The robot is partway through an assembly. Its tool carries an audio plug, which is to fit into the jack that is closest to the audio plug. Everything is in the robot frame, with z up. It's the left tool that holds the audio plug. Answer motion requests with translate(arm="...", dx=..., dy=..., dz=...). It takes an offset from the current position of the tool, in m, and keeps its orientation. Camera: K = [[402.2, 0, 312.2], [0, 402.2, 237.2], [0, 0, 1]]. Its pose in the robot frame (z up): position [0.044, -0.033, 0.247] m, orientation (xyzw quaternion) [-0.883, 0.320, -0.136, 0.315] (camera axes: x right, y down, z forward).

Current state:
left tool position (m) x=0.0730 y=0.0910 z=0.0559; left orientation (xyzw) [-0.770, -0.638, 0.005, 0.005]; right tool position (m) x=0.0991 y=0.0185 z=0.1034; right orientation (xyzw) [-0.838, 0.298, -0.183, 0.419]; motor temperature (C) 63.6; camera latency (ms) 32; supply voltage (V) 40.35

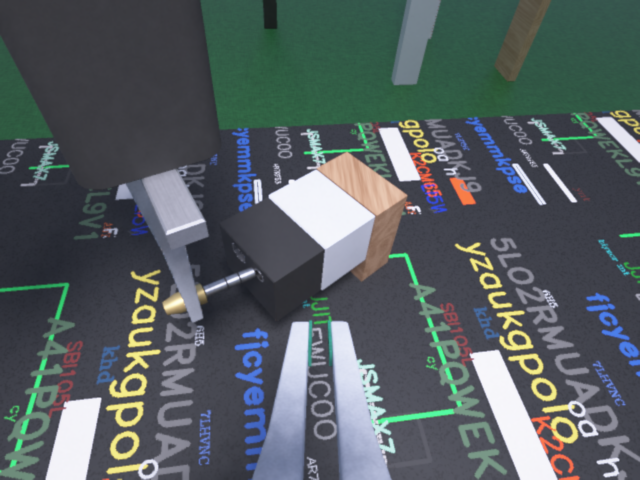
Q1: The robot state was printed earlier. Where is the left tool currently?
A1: x=0.0730 y=0.0910 z=0.0559
